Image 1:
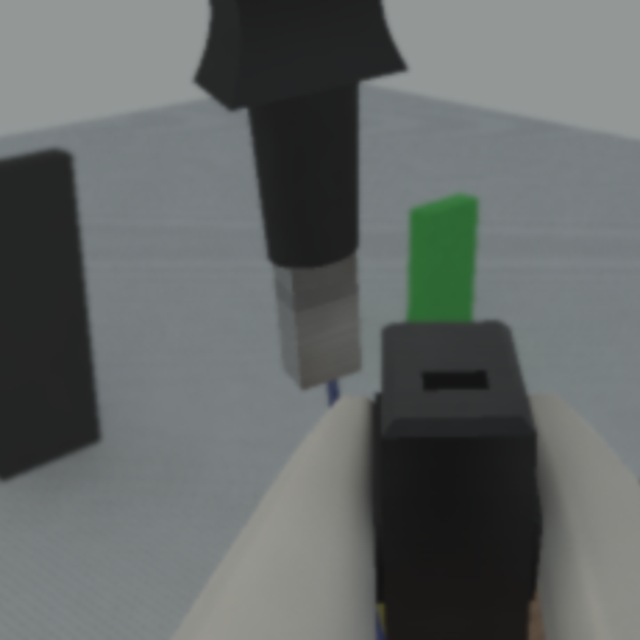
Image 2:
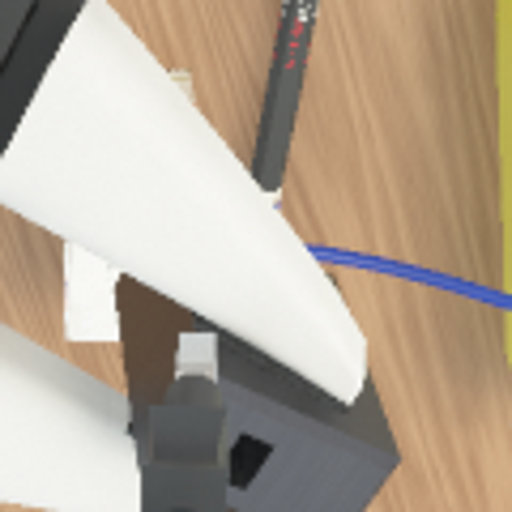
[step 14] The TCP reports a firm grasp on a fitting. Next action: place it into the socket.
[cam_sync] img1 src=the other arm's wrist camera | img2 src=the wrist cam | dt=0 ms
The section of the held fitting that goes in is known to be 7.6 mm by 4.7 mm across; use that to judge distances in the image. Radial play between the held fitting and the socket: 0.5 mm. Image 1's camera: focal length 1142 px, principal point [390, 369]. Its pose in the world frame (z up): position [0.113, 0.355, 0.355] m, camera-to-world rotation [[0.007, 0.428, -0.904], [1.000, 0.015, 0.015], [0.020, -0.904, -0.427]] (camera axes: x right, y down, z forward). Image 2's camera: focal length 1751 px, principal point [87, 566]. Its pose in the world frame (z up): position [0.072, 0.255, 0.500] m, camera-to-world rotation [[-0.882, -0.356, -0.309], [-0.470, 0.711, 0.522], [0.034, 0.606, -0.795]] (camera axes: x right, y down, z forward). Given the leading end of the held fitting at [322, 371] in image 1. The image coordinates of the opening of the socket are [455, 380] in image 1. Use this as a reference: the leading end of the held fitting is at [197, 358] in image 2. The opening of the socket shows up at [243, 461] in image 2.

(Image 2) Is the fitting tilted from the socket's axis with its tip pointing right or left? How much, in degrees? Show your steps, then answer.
Tip at [197, 358]
30 mm back along its center line: [189, 462]
If it were straight, that would be at [223, 481]
The difference has a component of 29.4 px left
At about 8.52 px/mm, that's 29.4 / 8.52 = 3.5 mm
Its back end leans asin(3.5 / 30) = 7° that way, so its tip points right
Final answer: Right, 7°
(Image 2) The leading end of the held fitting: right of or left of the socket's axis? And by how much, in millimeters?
Left, 3.1 mm
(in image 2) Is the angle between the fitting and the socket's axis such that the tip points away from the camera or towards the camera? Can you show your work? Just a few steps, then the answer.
Tip at [197, 358]
30 mm back along its center line: [189, 462]
If it were straight, that would be at [223, 481]
The difference has a component of 24.4 px towards the camera
At about 7.12 px/mm, that's 24.4 / 7.12 = 3.4 mm
Its back end leans asin(3.4 / 30) = 7° that way, so its tip points away from the camera
Final answer: Away
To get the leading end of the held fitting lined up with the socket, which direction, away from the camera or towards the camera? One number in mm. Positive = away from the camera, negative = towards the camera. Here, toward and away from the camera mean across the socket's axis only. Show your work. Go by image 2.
Image 2: tip at [197, 358], socket at [243, 461]
Image 1: tip at [322, 371], socket at [455, 380]
Let g be the gap along the axis, d the offset away from image 2's camera, and s the offset to the right in image 2
s ≈ -3.1 mm
In image 2 it looks -14.6 mm out along the axis: 0.55 g + 0.84 d + 0.01 s = -14.6
In image 1 it looks 0.9 mm out along the axis: 0.9 g + 0.31 d + 0.31 s = 0.9
Solving: g = 10.4 mm, d = -24.1 mm
Final answer: 24.1
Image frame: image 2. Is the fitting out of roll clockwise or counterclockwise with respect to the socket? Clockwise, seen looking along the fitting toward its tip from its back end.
Counterclockwise
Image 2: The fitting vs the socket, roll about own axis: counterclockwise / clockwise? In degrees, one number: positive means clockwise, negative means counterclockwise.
-29
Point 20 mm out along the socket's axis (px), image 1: [456, 234]
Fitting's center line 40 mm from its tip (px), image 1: [297, 16]
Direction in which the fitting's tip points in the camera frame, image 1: [0.02, 0.82, 0.57]
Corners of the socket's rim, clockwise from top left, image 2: [242, 431], [275, 446], [245, 491], [212, 476]
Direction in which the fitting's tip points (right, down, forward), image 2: [0.09, -0.51, 0.86]
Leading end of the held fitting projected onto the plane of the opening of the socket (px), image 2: [190, 322]
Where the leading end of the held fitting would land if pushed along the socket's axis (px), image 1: [326, 451]
